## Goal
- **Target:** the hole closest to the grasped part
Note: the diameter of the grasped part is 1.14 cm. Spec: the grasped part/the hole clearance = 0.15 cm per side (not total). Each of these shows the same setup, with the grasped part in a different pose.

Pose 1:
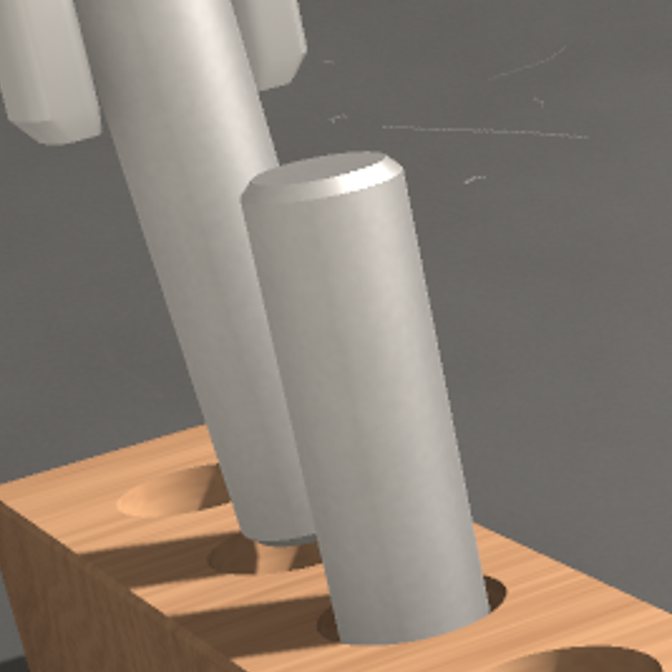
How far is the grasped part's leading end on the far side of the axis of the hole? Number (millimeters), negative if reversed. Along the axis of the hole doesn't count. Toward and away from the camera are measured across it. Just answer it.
-0.7
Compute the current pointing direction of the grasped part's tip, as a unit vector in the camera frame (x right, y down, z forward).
[0.22, 0.84, 0.49]

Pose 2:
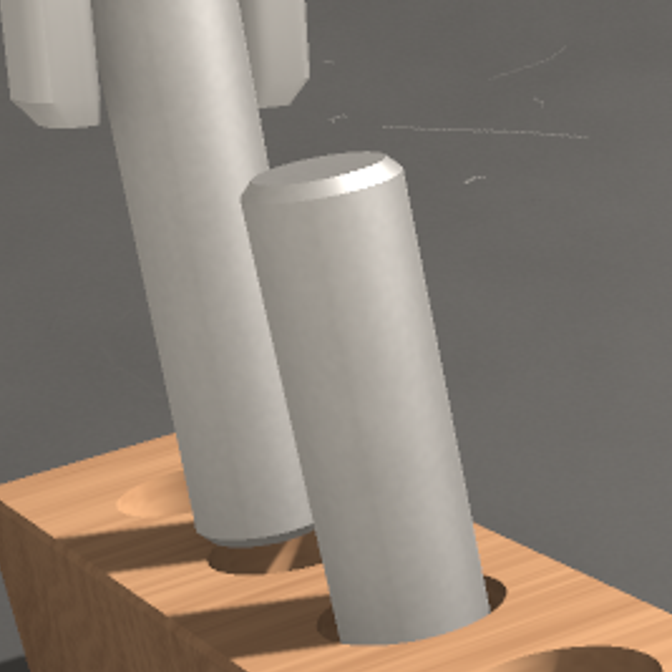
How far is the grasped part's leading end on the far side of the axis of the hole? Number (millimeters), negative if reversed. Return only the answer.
4.5
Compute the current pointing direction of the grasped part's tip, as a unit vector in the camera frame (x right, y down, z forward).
[0.12, 0.89, 0.45]

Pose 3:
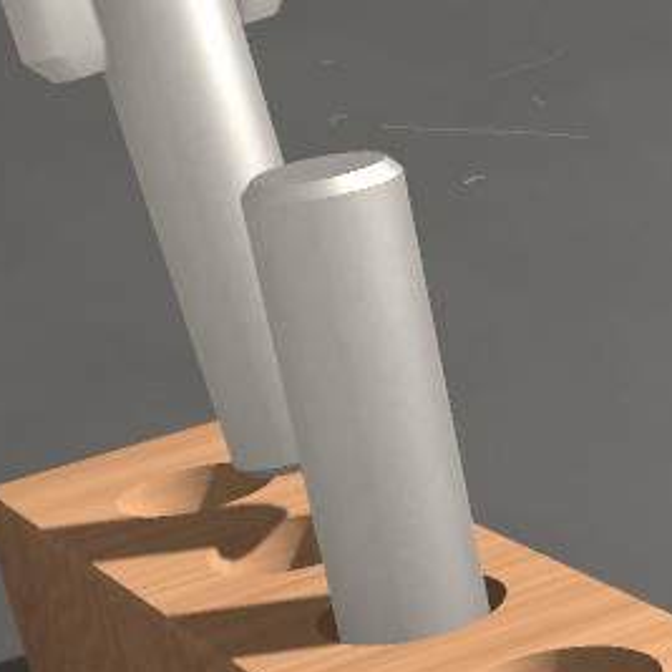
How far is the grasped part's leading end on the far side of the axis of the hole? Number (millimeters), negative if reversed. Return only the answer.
6.7
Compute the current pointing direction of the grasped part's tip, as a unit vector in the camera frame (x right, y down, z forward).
[0.24, 0.87, 0.43]

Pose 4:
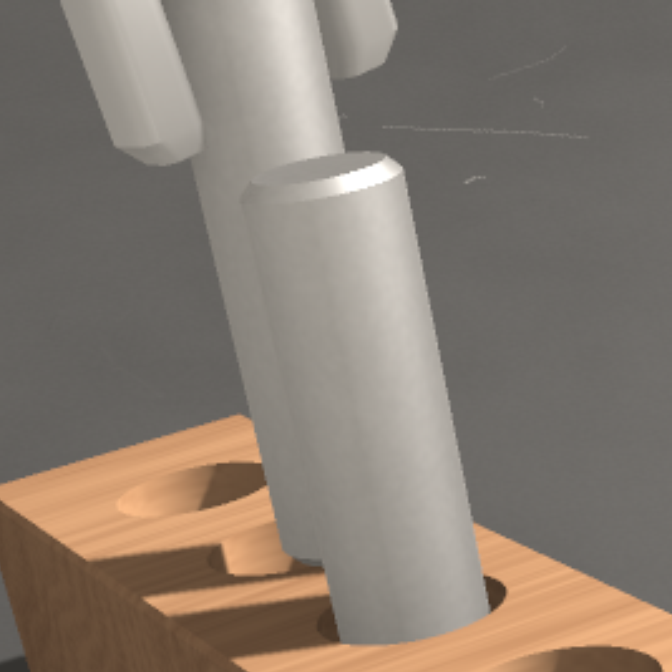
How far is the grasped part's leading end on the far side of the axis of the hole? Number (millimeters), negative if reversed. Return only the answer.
-4.6
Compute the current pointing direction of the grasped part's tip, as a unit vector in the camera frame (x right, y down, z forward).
[0.16, 0.88, 0.45]

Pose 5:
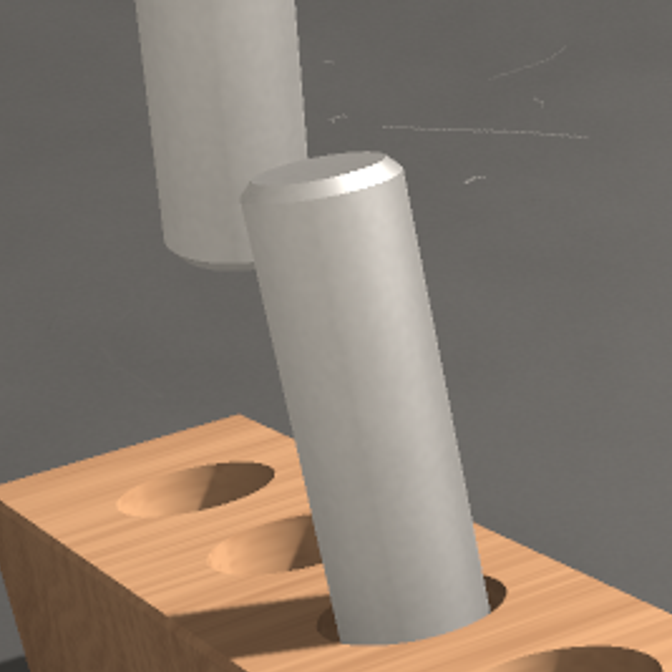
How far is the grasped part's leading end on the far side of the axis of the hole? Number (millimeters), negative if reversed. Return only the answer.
-2.1
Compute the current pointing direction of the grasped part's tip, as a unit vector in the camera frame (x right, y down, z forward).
[0.00, 0.80, 0.60]

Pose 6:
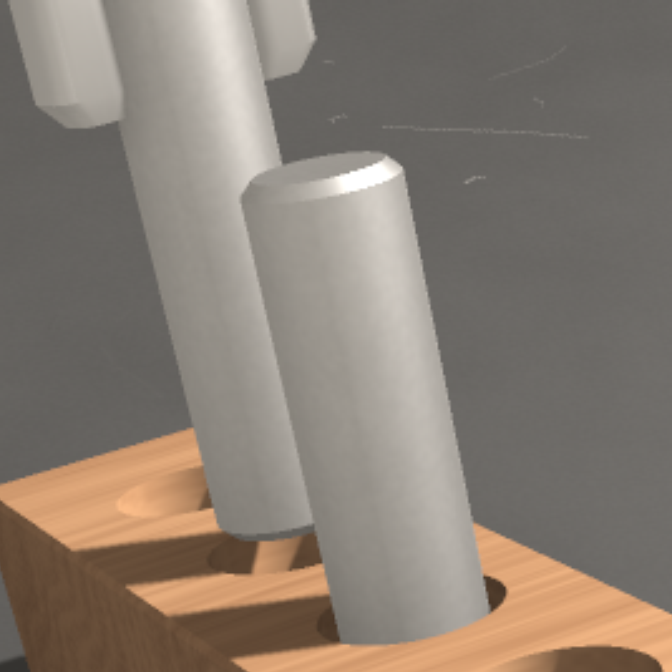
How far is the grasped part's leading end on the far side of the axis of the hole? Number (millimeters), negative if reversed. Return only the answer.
0.0
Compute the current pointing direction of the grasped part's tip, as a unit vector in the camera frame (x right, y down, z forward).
[0.16, 0.88, 0.45]
